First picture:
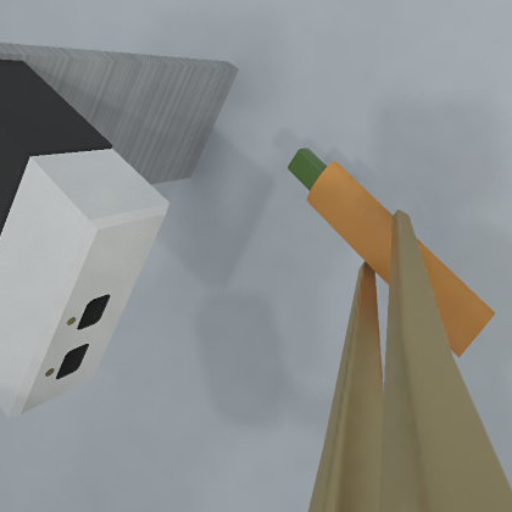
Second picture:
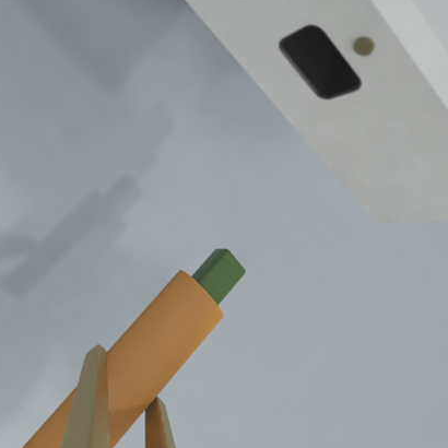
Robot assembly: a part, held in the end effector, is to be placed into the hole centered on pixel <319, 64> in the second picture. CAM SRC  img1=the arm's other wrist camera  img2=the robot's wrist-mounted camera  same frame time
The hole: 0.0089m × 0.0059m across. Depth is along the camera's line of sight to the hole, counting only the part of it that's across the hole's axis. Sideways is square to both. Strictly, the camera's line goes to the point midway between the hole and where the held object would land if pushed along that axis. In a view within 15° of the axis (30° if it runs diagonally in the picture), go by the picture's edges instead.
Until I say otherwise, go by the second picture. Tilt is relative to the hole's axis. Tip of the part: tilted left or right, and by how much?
Right by 5°
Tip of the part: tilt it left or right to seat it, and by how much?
Left by 5°
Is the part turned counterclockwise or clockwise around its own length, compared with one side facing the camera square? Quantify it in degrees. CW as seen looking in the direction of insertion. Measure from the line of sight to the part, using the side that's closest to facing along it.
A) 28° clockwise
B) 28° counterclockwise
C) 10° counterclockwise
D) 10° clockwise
A
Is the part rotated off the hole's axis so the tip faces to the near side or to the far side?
Far side
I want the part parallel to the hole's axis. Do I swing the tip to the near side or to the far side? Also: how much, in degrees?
Near side, 4°
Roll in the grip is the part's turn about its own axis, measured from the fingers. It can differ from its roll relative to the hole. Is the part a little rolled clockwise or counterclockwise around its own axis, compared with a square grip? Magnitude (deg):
0°
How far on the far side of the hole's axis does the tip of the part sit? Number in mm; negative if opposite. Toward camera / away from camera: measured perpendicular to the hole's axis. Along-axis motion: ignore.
69.3
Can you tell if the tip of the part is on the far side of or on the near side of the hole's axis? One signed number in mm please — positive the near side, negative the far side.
-69.3
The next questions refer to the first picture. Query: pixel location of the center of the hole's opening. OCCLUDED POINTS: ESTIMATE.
(93, 311)
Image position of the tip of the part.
(297, 157)
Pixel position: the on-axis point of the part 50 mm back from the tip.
(410, 270)
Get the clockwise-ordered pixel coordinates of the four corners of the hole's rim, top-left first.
(89, 301), (110, 293), (98, 321), (76, 330)
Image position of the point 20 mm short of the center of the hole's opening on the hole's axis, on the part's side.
(141, 369)
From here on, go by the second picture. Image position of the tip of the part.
(231, 260)
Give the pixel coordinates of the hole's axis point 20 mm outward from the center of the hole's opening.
(218, 202)
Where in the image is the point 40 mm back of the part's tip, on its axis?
(124, 383)
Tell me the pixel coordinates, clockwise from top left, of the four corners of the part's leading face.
(215, 248), (227, 248), (247, 272), (234, 271)
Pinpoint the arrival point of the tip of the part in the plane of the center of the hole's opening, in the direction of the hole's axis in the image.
(232, 258)
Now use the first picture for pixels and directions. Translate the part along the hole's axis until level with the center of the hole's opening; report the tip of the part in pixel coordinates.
(296, 156)
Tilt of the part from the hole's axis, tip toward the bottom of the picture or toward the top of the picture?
Up
